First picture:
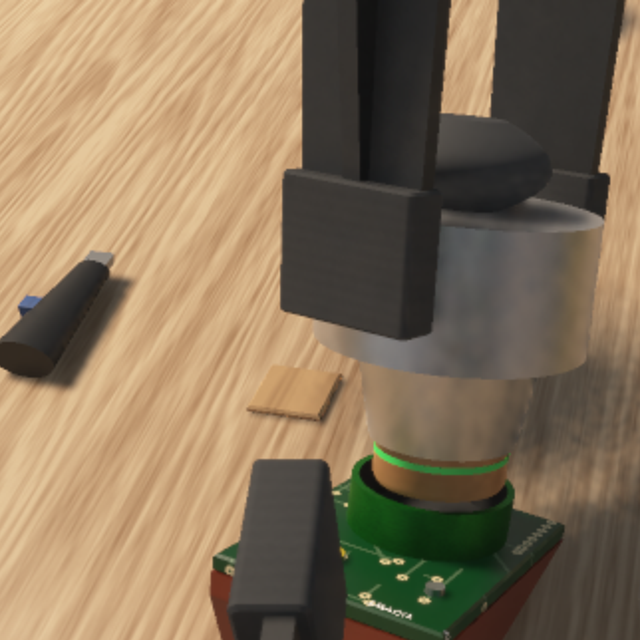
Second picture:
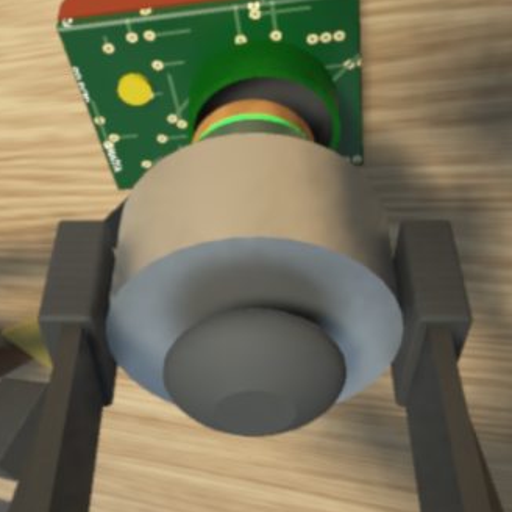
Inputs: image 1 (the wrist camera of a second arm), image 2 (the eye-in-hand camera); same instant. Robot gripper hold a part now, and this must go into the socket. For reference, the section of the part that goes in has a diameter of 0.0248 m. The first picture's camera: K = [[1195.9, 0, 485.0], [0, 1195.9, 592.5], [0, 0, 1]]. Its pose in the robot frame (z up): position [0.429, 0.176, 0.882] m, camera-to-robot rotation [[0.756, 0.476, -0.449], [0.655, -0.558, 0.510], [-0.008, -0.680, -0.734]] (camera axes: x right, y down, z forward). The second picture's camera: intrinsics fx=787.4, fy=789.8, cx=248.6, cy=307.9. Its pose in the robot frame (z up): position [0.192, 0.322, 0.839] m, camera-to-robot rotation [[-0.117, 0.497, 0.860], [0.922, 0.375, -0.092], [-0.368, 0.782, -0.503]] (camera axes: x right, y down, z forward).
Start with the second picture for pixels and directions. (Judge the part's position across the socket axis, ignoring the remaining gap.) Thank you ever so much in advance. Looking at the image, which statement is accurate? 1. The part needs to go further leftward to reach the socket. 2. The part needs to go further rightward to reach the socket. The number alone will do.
2

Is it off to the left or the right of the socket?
left

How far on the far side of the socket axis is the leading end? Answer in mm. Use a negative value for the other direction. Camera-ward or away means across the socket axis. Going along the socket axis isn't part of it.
+2.2

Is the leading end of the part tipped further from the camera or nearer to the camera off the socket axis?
further

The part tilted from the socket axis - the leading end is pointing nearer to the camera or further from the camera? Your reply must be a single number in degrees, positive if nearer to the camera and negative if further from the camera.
-4
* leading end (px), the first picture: (439, 479)
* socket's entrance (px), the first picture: (433, 480)
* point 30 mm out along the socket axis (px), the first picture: (456, 324)
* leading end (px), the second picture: (253, 148)
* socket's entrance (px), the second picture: (263, 134)
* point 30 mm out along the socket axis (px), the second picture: (266, 248)
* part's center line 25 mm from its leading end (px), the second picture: (253, 236)
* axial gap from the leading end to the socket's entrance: 1.7 mm
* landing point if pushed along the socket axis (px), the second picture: (253, 142)
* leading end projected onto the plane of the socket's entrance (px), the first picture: (437, 487)
